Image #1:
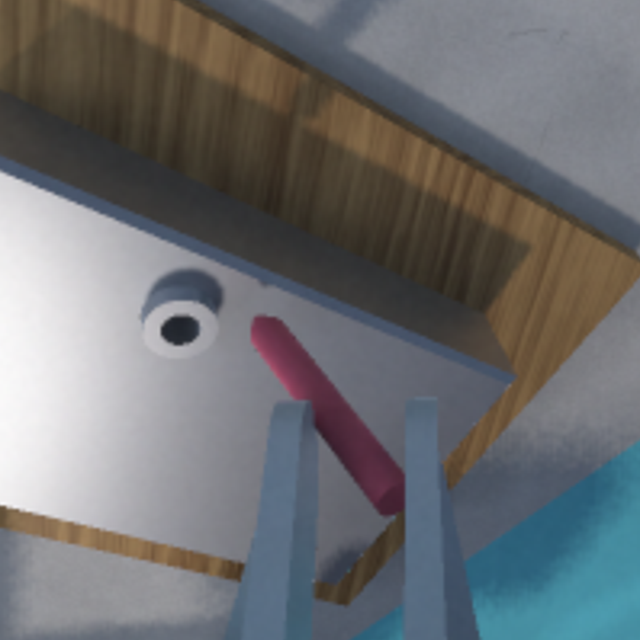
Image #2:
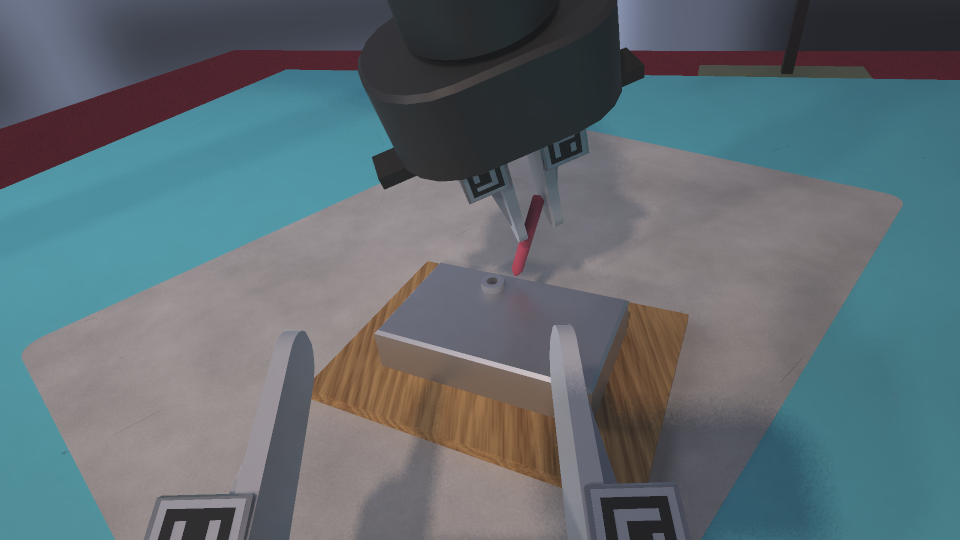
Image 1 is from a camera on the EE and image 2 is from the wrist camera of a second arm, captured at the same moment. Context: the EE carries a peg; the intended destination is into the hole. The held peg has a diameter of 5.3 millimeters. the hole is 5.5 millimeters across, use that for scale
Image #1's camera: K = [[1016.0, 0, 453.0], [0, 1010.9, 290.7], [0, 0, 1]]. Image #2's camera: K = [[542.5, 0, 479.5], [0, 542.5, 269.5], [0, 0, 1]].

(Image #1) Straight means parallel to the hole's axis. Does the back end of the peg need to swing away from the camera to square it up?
No

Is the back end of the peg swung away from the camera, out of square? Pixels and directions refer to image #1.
Yes

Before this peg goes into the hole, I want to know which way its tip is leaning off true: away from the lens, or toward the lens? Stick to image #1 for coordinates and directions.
Toward the lens

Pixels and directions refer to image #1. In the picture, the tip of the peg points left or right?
left

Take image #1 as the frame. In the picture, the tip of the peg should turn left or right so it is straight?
right

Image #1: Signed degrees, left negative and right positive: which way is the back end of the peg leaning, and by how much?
+17°

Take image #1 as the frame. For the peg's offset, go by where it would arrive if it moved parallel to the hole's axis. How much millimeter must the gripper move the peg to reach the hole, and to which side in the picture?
10.8 mm to the left

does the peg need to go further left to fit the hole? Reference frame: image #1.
yes

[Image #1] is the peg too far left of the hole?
no
